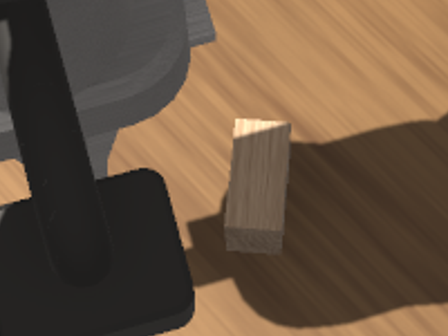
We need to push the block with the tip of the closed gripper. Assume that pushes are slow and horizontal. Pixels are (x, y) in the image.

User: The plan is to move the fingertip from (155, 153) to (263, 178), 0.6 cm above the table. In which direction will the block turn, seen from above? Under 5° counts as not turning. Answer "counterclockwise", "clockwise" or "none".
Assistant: clockwise
